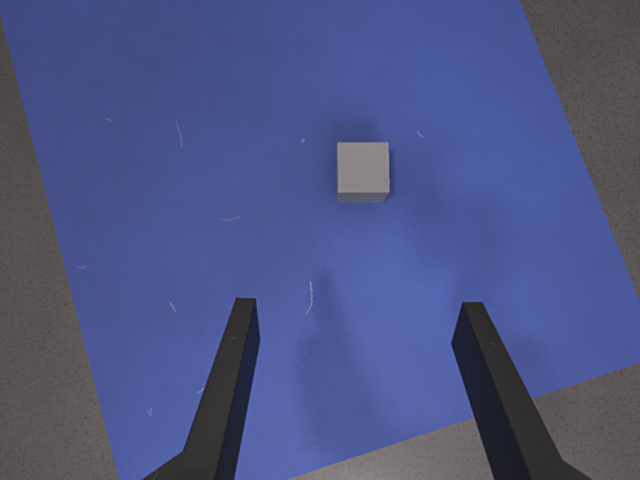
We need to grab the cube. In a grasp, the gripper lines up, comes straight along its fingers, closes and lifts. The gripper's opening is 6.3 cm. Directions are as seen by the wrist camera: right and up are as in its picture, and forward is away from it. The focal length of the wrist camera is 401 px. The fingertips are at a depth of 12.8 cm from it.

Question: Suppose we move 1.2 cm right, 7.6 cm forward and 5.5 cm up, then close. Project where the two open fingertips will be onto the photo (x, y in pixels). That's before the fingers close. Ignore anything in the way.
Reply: (304, 183) and (428, 184)

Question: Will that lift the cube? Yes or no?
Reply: Yes
